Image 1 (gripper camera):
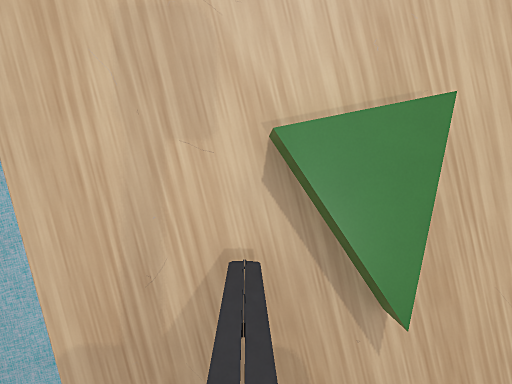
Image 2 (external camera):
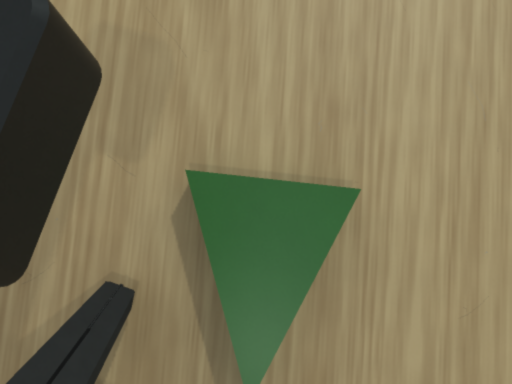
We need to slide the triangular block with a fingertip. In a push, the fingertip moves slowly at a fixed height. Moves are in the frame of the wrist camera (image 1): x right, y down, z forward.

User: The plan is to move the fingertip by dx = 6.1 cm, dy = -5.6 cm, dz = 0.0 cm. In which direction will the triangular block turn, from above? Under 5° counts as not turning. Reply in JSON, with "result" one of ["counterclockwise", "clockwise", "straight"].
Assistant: {"result": "clockwise"}

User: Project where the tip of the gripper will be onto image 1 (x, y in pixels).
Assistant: [383, 138]

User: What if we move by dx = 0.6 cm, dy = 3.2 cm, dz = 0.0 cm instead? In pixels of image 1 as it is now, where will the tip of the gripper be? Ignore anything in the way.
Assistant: [258, 341]

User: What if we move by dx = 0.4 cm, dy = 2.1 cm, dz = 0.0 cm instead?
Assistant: [254, 315]

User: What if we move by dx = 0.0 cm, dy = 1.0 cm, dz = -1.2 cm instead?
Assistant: [243, 300]

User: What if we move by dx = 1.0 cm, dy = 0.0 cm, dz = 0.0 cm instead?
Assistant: [267, 267]

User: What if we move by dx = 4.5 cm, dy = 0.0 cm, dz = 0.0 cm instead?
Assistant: [347, 267]
